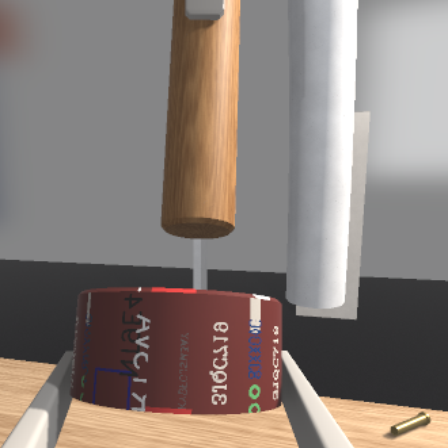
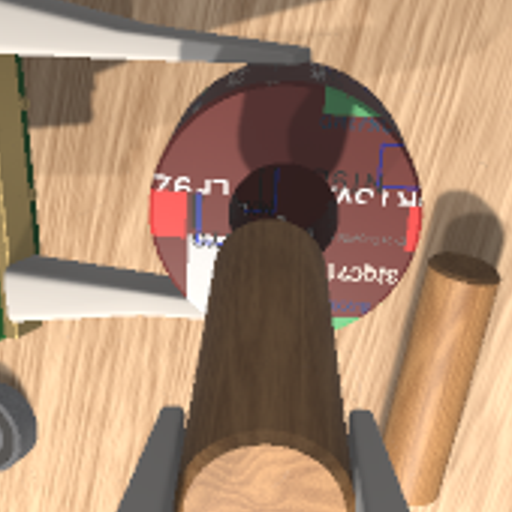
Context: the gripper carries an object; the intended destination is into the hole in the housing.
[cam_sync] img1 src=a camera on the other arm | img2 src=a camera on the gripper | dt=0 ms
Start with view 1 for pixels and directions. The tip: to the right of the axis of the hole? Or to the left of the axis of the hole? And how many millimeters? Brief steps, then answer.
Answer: Tip at [197, 231], hole at [179, 297]
Gap along the axis ≈ 25.1 mm
Pushed straight in, it lands at [194, 297]
Its miss has a component of 15.8 px right
Scale that way ≈ 2.7 px/mm
Offset = 15.8 / 2.7 = 5.9 mm
=> 5.9 mm right
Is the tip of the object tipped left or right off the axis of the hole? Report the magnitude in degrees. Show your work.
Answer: Tip at [197, 231]
50 mm back along its center line: [202, 110]
If it were straight, that would be at [201, 109]
The difference has a component of 0.6 px right
At about 2.52 px/mm, that's 0.6 / 2.52 = 0.2 mm
Its back end leans asin(0.2 / 50) = 0° that way
=> 0 degrees
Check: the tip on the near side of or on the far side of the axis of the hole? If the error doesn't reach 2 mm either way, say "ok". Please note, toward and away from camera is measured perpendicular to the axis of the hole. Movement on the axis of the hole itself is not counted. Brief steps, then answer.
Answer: View 1: tip at [197, 231], hole at [179, 297]
View 2: tip at [269, 269], hole at [283, 216]
Let g be the gap along the axis, d the offset away from view 1's camera, and s the offset to the right in view 1
s ≈ 5.9 mm
In view 1 it looks 25.2 mm out along the axis: 1.0 g - 0.08 d = 25.2
In view 2 it looks -2.9 mm across the axis (right is positive): 1.0 d + 0.05 s = -2.9
Solving: g = 24.9 mm, d = -3.2 mm
=> Near side
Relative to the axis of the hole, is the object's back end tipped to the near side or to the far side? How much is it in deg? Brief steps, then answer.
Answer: Tip at [197, 231]
50 mm back along its center line: [202, 110]
If it were straight, that would be at [201, 109]
The difference has a component of 1.1 px to the far side
At about 1.26 px/mm, that's 1.1 / 1.26 = 0.9 mm
Its back end leans asin(0.9 / 50) = 1° that way, so its tip points to the near side
=> 1 degree to the far side
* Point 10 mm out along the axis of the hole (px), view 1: [180, 271]
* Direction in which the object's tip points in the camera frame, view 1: [-0.05, 0.98, -0.19]
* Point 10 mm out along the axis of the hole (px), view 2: [283, 228]
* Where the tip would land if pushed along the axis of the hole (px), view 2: [272, 236]
